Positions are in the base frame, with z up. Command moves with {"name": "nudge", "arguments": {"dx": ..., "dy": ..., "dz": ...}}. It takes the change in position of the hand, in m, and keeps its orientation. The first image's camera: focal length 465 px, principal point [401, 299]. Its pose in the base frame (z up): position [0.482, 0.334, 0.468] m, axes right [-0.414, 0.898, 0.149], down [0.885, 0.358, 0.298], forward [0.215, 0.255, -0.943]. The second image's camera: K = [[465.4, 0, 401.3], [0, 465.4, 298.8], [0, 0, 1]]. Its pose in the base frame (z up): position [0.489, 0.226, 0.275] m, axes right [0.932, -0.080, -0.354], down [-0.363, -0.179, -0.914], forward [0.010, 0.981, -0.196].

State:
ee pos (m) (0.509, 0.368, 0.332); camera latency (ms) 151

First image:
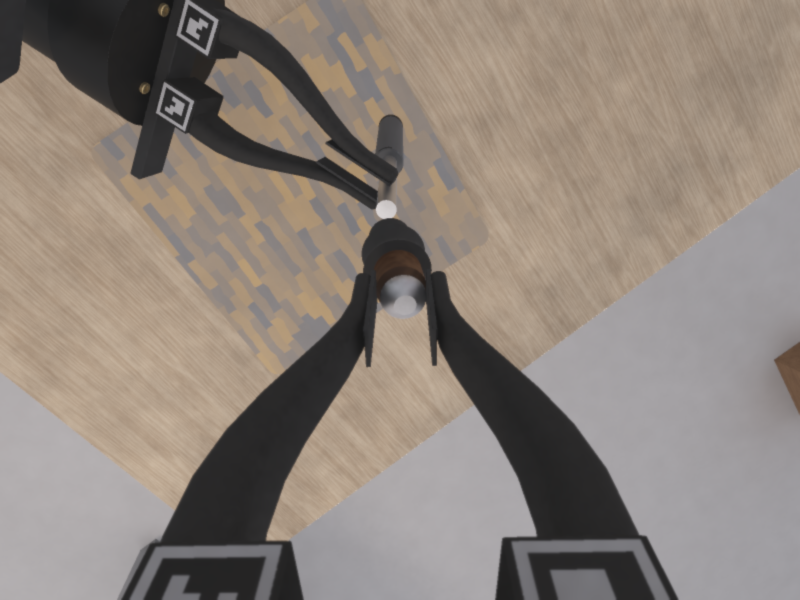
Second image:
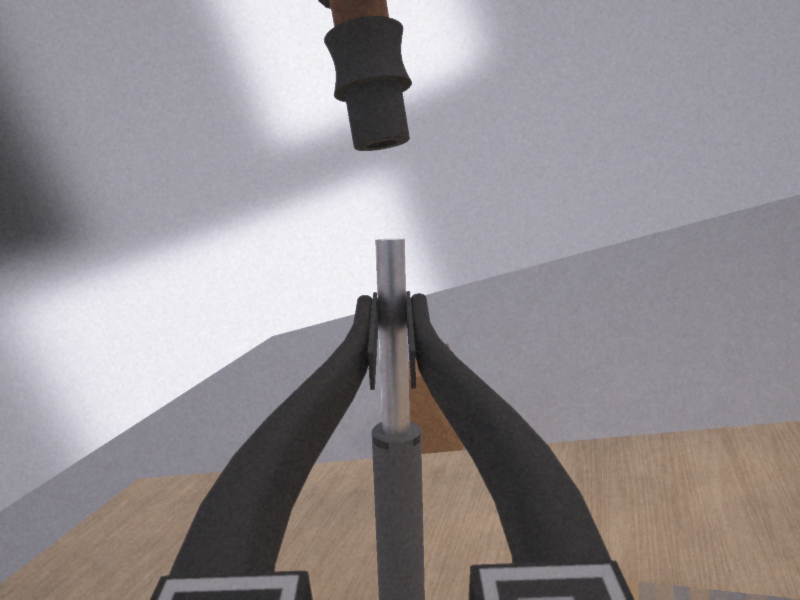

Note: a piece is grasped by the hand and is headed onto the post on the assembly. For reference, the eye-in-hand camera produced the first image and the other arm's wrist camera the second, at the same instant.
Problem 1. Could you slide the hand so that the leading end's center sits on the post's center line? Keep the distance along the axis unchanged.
{"name": "nudge", "arguments": {"dx": 0.001, "dy": -0.002, "dz": 0.000}}

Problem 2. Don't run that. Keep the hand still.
{"name": "nudge", "arguments": {"dx": 0.000, "dy": 0.000, "dz": 0.000}}

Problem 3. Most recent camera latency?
151 ms
